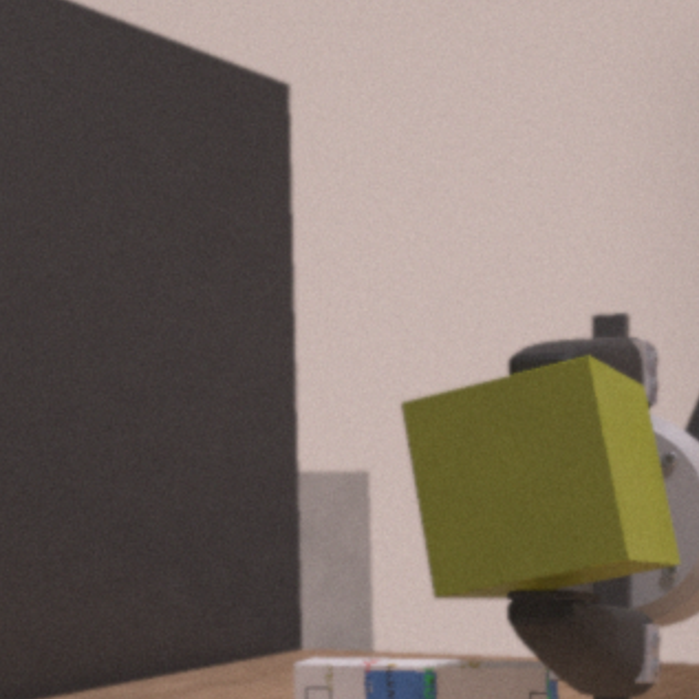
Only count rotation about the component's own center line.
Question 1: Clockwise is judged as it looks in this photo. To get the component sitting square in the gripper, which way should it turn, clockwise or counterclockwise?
Clockwise

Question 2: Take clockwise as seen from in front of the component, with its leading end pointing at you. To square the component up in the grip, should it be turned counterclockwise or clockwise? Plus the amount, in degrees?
11° clockwise

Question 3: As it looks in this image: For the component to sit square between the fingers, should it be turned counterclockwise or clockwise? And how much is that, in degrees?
11° clockwise

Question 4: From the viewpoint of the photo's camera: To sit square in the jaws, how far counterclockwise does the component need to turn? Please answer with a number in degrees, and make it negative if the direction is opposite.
-11
